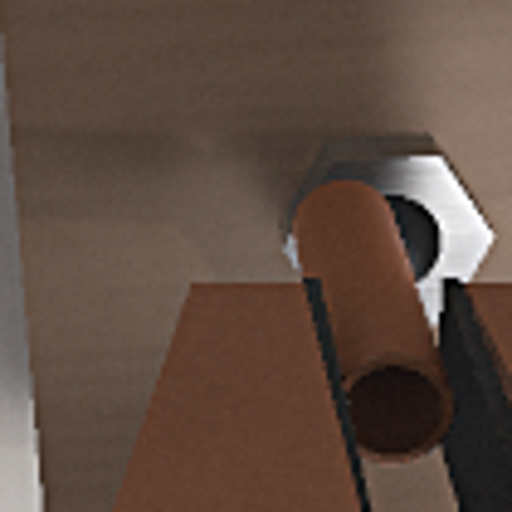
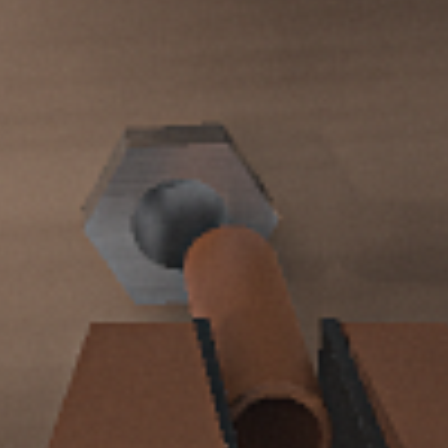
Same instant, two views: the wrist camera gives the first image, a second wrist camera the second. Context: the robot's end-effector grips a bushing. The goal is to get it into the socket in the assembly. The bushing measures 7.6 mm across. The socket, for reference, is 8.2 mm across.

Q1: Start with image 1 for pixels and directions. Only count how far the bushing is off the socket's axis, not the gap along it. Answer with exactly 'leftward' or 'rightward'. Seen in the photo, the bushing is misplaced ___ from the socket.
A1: leftward

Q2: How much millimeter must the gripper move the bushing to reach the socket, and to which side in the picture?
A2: 3 mm to the right

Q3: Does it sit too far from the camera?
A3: No.

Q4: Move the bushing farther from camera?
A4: Yes
